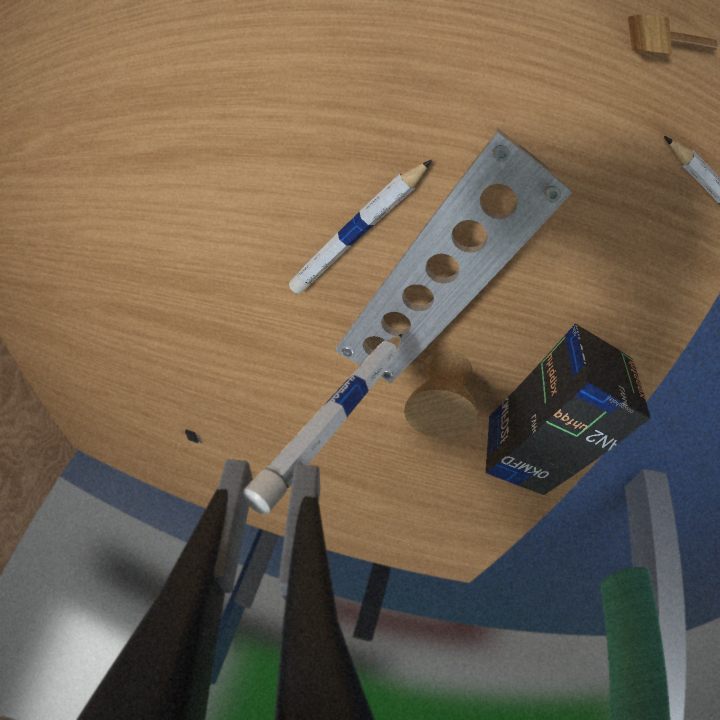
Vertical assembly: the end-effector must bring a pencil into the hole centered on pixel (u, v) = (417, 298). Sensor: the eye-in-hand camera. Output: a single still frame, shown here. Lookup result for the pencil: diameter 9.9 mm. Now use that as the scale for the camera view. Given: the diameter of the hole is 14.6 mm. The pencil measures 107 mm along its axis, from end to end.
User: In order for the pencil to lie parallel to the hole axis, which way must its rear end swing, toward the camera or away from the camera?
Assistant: Away
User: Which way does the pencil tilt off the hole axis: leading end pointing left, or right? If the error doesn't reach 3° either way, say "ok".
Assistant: Right
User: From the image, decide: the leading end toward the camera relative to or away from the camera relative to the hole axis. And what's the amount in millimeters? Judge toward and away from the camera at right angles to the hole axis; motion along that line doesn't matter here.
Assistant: Away, 17.5 mm
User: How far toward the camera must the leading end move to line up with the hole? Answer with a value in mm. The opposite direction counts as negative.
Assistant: 17.5
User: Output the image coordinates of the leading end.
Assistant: (401, 334)
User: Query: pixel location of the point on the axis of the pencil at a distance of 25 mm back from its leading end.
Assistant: (378, 361)
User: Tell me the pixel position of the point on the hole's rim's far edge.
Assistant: (414, 310)
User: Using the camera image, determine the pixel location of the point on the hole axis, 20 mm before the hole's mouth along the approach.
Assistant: (410, 324)
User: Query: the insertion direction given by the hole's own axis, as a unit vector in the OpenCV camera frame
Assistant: [0.25, -0.67, 0.70]
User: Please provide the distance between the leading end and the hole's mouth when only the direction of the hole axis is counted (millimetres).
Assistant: 7.3 mm
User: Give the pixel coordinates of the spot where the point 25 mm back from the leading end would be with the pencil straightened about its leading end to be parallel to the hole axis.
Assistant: (390, 371)
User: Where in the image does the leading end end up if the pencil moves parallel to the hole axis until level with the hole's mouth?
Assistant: (404, 325)
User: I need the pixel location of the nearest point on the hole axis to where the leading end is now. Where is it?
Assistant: (415, 307)
